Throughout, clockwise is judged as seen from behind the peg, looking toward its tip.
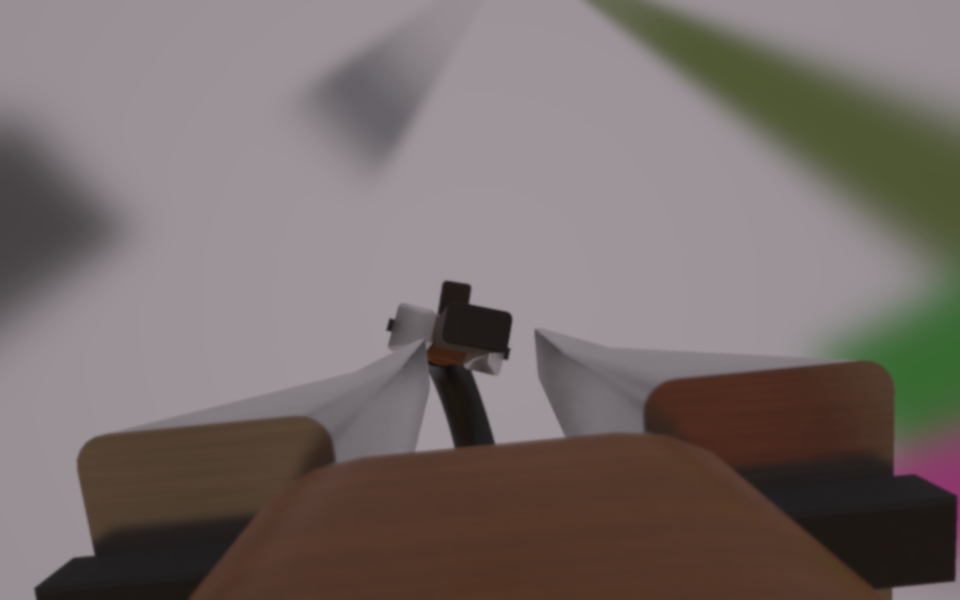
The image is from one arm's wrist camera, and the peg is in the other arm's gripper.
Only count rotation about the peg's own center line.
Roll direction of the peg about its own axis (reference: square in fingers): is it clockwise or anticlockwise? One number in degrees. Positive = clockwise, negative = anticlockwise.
3
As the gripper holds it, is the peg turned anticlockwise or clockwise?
clockwise
